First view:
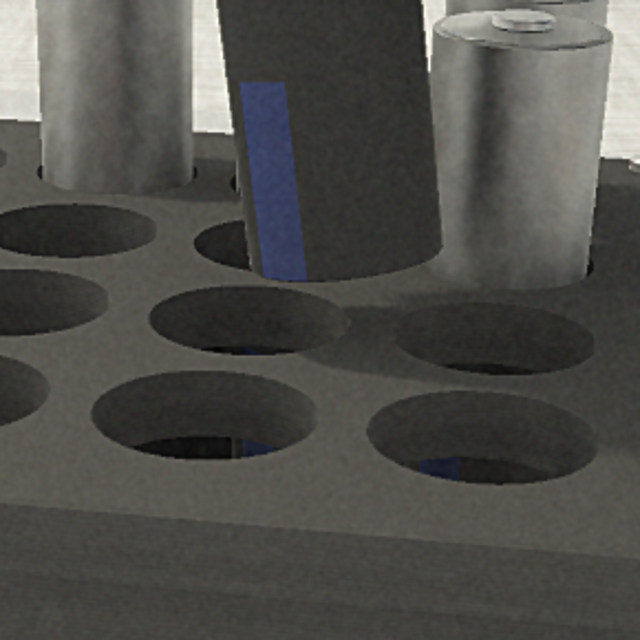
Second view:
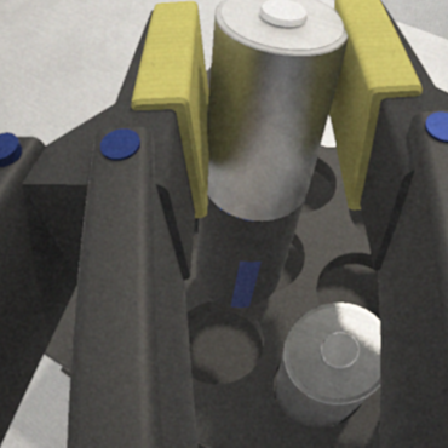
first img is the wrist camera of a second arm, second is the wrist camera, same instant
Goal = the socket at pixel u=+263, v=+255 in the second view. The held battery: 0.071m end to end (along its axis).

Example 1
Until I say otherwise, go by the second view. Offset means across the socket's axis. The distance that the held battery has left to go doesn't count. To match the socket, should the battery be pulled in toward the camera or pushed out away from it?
Pushed out
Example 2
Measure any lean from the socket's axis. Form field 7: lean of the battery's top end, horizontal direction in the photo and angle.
Right, 7°
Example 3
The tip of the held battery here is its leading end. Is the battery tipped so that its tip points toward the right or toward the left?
Its tip points toward the left.
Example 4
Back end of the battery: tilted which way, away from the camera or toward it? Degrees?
Away from the camera, 6°
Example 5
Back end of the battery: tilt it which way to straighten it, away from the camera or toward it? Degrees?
Toward the camera, 6°
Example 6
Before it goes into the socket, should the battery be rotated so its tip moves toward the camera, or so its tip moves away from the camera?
It should be rotated so its tip moves away from the camera.
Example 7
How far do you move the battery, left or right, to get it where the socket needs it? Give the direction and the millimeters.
6.7 mm right
